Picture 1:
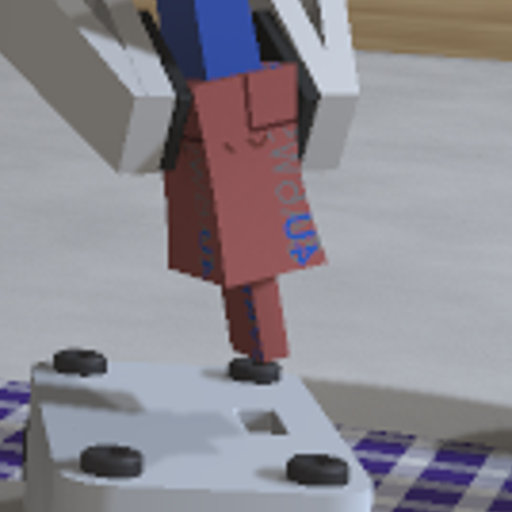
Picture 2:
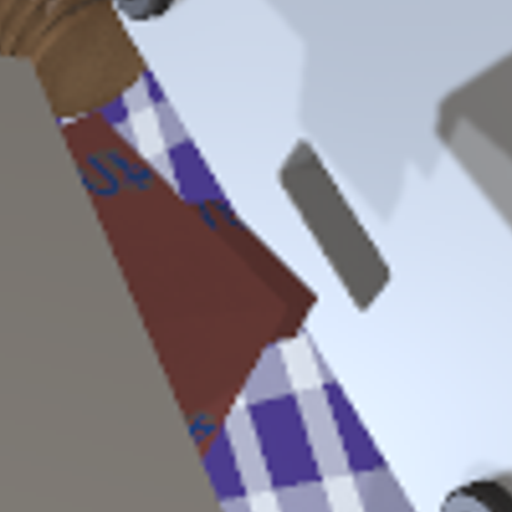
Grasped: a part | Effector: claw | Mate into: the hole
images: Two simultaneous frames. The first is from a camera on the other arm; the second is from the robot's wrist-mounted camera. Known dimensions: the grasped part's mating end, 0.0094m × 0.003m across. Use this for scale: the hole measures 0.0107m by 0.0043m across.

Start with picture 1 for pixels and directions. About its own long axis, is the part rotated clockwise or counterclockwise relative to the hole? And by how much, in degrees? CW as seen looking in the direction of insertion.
Counterclockwise, 14°

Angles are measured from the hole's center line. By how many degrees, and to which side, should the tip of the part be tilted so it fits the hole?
14° to the left

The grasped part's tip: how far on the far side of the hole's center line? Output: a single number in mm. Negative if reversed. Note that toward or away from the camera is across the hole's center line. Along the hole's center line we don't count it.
+2
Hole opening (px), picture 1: (260, 421)
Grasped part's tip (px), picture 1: (260, 353)
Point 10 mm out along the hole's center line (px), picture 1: (268, 328)
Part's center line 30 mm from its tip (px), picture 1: (213, 75)
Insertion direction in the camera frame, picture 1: [-0.06, 0.98, 0.21]
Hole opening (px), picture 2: (332, 223)
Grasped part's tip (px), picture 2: (260, 267)
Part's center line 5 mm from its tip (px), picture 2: (203, 275)
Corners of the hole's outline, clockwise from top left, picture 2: (303, 135), (392, 275), (362, 313), (276, 175)
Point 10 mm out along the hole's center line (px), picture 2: (203, 258)
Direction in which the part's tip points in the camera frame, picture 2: [0.74, 0.01, 0.67]
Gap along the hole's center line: 7 mm
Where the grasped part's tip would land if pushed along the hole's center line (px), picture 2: (348, 242)
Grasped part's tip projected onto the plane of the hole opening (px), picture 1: (255, 417)

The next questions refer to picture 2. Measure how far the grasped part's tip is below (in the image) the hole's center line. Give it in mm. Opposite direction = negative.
+1

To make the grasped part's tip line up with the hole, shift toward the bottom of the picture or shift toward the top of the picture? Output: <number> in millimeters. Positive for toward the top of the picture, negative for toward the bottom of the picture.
+1

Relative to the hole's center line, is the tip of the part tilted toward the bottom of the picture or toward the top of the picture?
Down

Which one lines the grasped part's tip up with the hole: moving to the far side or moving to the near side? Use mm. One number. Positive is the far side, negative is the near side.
+1

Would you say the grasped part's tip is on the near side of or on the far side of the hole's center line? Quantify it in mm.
Near side, 1 mm
